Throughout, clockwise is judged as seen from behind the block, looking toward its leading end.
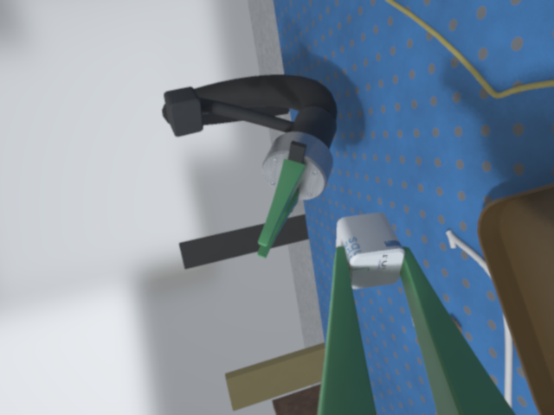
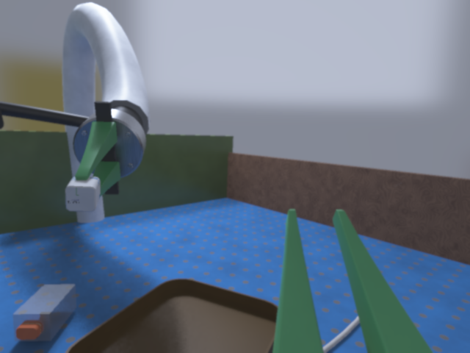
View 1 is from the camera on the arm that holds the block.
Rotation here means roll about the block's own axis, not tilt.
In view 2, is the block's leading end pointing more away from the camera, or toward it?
Toward
